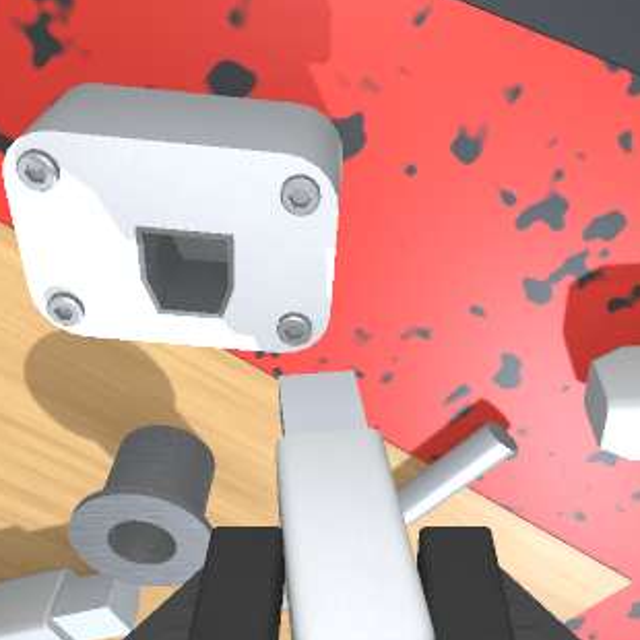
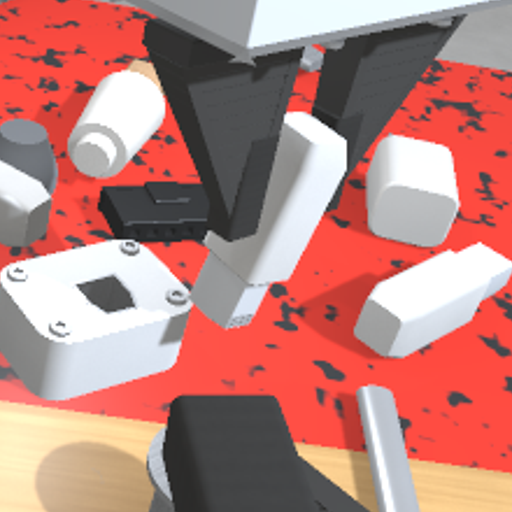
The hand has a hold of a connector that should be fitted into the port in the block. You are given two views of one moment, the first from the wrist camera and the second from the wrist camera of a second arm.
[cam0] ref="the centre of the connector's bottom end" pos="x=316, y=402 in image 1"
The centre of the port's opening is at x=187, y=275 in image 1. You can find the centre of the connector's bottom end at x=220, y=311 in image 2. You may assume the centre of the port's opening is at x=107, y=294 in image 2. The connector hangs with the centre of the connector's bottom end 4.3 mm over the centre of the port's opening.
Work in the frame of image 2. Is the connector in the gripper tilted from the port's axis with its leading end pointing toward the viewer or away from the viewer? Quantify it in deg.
toward, 7 degrees
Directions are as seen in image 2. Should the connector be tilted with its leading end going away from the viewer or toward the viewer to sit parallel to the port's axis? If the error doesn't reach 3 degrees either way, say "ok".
away
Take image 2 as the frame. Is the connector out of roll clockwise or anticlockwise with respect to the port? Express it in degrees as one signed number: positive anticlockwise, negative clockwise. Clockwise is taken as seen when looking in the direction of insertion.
3
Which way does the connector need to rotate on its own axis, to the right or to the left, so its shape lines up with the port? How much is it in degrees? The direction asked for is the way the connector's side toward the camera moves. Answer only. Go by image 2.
left, 3 degrees
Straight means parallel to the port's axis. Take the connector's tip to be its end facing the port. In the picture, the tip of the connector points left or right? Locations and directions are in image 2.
left
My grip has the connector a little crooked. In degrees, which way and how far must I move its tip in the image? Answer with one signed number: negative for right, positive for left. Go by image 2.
-8°
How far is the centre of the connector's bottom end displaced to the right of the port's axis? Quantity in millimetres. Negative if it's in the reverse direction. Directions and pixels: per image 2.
29
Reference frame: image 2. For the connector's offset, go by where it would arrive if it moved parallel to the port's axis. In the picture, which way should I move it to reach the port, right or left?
left
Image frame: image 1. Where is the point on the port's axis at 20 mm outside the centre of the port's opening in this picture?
x=157, y=352
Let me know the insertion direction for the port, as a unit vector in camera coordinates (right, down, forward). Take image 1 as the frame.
[0.02, -0.65, 0.76]
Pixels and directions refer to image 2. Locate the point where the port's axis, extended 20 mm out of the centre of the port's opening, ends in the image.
x=121, y=235
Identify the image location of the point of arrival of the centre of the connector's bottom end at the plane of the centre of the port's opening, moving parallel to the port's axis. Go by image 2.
x=216, y=323
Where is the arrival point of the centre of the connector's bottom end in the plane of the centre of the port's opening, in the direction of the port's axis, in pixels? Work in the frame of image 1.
x=317, y=386
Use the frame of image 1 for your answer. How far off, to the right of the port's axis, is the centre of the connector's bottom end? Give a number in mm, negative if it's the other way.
24
